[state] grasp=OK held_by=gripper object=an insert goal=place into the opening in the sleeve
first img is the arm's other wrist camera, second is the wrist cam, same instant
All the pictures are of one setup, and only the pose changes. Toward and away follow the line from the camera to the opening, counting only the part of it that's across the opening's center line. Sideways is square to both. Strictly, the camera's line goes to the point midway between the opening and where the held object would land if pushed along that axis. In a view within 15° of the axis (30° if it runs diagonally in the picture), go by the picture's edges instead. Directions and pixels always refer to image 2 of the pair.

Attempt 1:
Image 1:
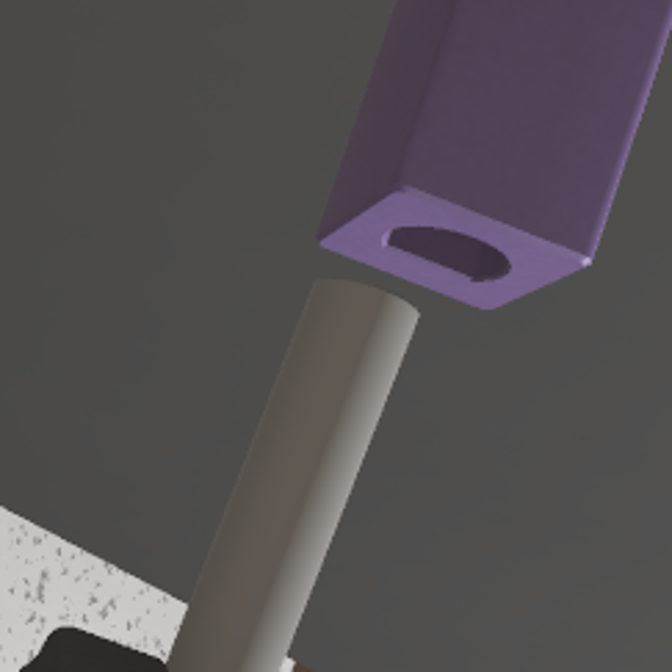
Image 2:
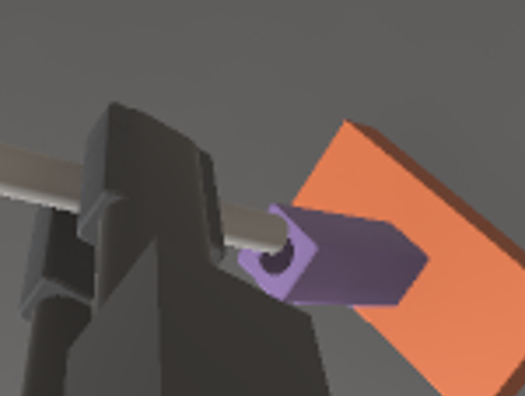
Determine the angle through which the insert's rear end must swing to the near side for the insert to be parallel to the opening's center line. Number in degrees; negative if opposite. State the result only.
3

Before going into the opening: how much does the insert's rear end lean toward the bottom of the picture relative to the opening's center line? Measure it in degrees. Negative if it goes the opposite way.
-3

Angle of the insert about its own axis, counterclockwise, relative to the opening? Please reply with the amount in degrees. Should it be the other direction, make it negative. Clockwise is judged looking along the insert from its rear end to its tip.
-6

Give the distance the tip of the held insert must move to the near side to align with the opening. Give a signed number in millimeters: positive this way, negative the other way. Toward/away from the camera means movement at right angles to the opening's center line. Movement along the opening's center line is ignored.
-3

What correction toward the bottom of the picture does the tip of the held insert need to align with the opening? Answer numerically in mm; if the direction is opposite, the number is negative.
4

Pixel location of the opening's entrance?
[275, 252]

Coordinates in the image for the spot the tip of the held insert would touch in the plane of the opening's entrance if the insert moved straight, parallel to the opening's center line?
[290, 236]

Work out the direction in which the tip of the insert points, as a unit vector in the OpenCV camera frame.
[0.73, 0.27, 0.62]

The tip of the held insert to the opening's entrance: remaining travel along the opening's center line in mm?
5 mm

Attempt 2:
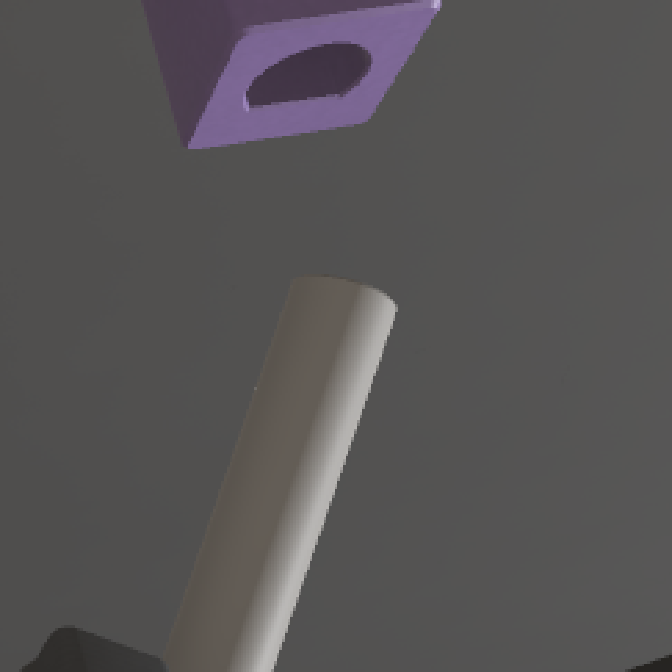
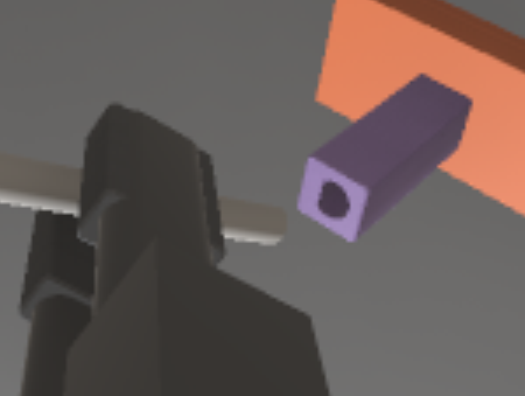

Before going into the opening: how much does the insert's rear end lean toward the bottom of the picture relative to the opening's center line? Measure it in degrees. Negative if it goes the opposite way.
-27

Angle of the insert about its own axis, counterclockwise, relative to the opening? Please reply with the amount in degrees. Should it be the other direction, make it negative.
-30

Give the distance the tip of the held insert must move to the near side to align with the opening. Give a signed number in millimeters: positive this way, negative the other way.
2

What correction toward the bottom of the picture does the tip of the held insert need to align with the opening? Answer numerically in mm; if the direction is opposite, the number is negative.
3

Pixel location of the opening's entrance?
[331, 199]

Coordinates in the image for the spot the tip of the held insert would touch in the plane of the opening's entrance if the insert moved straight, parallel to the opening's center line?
[317, 191]

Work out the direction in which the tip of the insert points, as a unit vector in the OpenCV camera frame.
[0.73, 0.22, 0.65]

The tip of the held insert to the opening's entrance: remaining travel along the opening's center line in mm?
15 mm

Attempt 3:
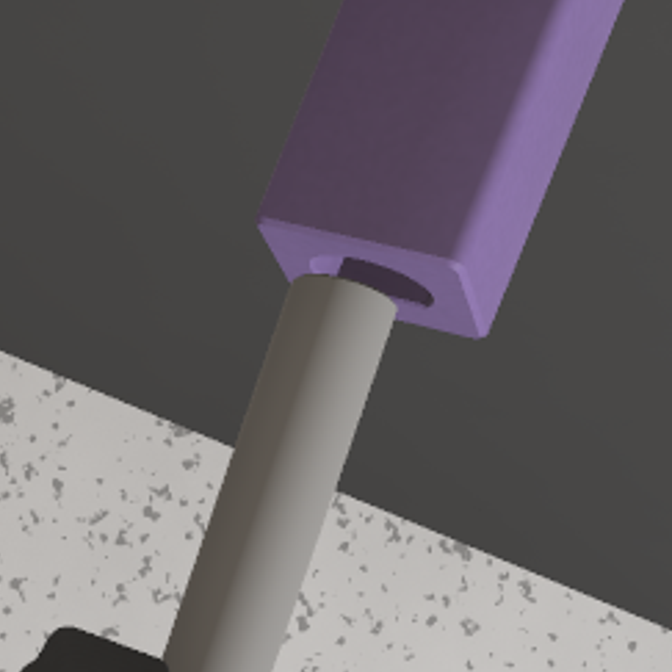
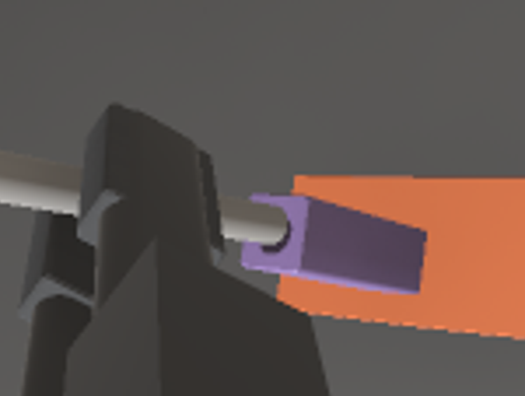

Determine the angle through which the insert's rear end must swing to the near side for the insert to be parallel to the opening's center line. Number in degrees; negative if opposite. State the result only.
-1

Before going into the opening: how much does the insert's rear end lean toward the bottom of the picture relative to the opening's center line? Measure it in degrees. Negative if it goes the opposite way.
3

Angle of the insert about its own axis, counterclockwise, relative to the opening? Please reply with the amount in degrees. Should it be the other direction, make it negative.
-19

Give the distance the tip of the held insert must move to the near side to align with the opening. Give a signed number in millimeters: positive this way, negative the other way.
-1

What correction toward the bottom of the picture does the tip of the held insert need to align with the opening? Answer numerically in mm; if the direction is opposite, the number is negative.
1

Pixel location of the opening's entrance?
[273, 231]

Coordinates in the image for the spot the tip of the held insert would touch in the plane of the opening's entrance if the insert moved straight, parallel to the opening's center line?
[277, 225]

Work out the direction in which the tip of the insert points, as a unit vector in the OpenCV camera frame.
[0.73, 0.22, 0.65]

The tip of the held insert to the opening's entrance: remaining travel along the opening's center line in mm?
2 mm

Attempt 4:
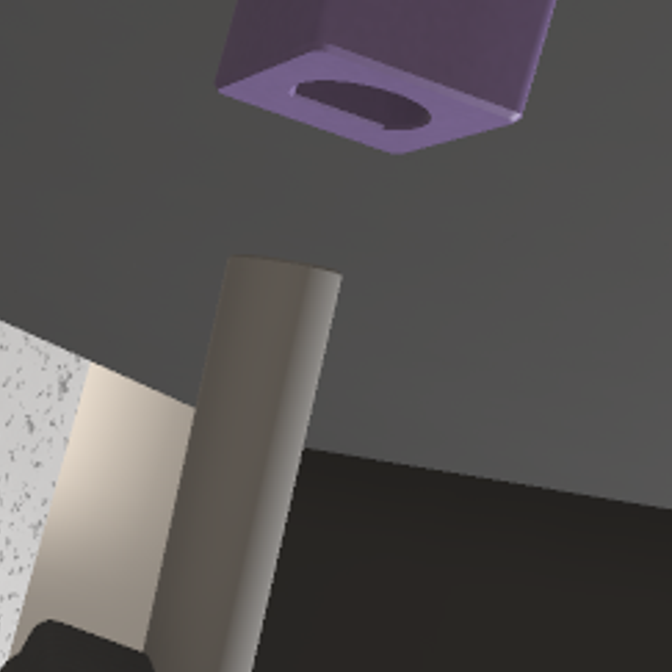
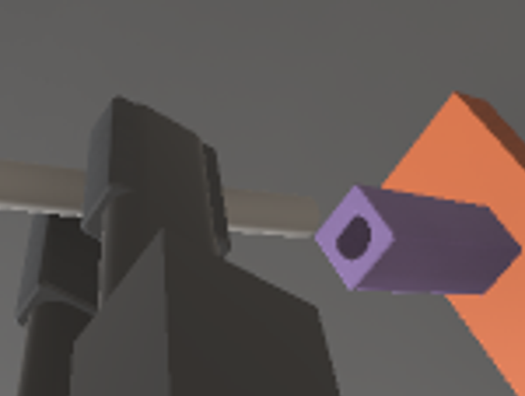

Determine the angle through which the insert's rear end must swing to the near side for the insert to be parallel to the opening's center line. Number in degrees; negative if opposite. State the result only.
8

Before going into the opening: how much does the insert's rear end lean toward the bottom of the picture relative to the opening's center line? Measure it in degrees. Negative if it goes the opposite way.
2

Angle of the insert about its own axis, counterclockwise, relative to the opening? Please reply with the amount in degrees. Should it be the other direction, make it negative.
1

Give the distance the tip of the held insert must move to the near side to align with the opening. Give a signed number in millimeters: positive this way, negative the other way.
3

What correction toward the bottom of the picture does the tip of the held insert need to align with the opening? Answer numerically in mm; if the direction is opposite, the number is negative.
3

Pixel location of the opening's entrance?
[352, 236]

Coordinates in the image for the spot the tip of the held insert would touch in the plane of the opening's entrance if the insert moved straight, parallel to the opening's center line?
[342, 221]

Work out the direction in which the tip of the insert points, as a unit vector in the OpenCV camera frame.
[0.88, 0.16, 0.45]

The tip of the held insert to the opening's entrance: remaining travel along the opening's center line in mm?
10 mm

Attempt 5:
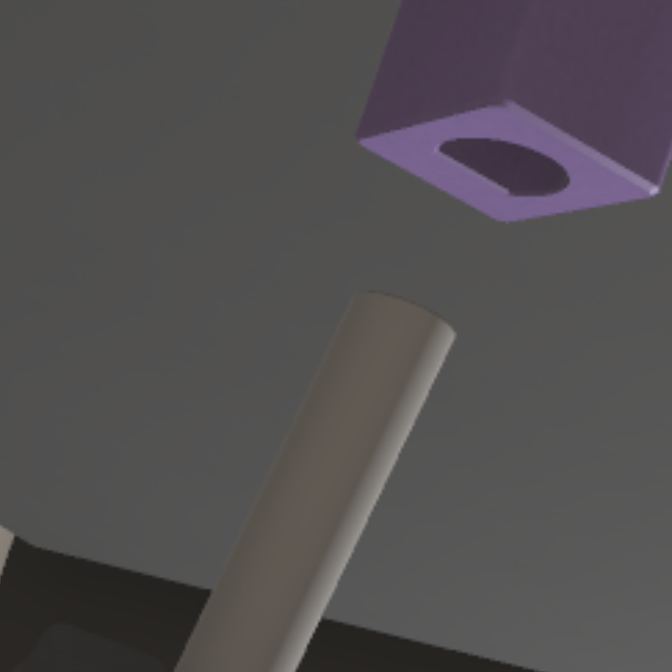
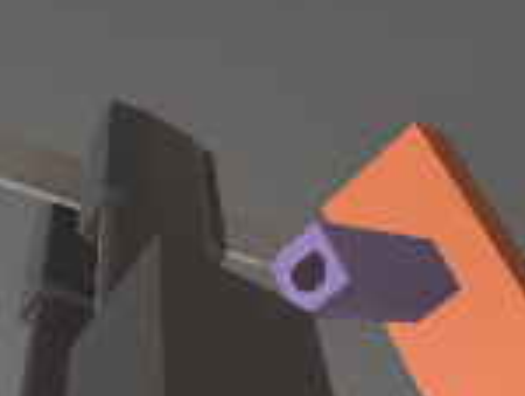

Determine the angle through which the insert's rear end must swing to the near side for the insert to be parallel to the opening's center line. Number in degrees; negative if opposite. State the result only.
-1

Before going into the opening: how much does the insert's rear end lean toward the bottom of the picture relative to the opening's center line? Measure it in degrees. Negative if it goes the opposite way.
-6

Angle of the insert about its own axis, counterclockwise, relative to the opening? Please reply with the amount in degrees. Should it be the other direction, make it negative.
-2

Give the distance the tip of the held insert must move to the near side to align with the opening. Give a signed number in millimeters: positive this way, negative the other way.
3

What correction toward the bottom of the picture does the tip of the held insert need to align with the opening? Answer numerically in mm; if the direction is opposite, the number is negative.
4

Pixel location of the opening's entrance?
[307, 270]

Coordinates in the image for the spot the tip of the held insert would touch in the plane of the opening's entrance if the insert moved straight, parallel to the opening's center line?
[297, 250]

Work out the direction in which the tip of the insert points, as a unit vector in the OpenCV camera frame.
[0.70, 0.33, 0.64]

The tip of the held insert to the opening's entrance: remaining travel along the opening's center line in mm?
10 mm
